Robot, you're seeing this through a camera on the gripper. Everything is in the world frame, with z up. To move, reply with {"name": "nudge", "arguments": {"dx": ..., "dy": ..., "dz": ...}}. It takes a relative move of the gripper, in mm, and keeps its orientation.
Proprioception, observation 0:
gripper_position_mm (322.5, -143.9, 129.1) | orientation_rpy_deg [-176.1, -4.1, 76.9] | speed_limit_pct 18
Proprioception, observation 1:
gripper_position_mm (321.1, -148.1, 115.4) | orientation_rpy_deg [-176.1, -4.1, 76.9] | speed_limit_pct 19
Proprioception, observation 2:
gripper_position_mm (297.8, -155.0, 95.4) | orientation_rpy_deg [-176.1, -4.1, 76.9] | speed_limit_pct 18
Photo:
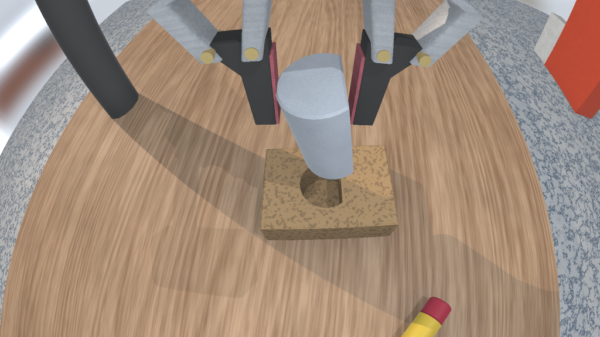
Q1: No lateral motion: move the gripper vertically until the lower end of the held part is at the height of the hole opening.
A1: {"name": "nudge", "arguments": {"dx": 0.0, "dy": 0.0, "dz": -32.6}}
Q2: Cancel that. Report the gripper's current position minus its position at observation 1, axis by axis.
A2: (-23.3, -6.9, -20.0)
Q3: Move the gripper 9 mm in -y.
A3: {"name": "nudge", "arguments": {"dx": 0.0, "dy": -9.0, "dz": 0.0}}
